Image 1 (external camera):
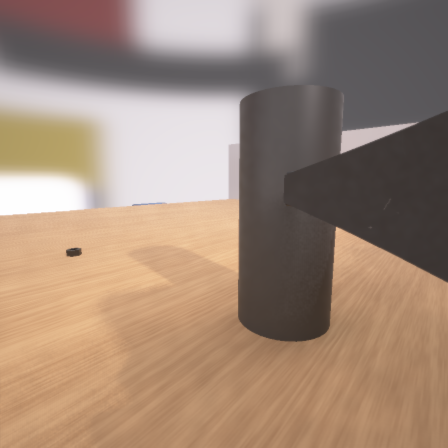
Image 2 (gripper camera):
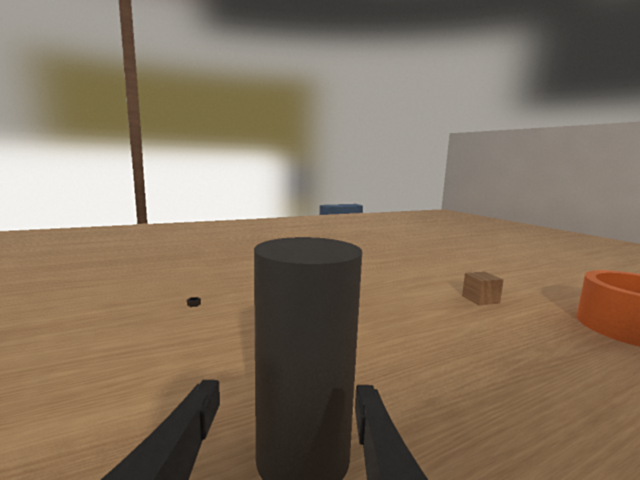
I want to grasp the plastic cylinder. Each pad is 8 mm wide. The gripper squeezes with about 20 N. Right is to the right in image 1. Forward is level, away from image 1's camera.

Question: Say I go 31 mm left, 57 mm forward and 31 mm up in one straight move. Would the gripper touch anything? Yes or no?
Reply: Yes
